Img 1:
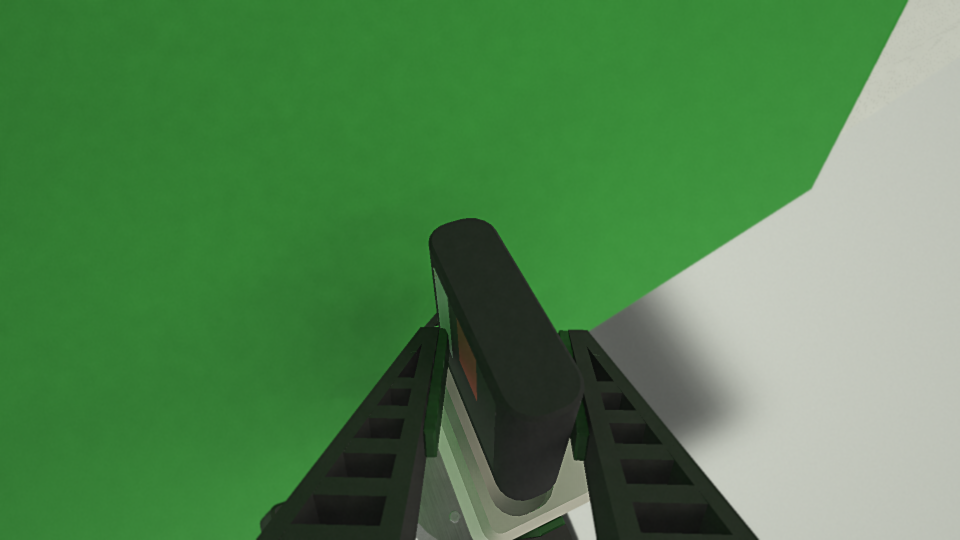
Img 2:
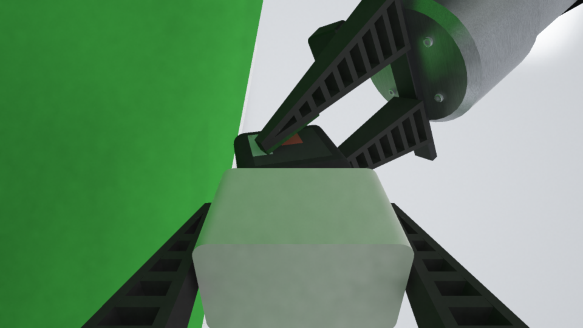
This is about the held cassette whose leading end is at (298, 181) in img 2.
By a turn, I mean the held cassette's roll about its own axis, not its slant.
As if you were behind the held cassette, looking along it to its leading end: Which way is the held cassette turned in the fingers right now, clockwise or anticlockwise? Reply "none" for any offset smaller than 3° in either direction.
Anticlockwise
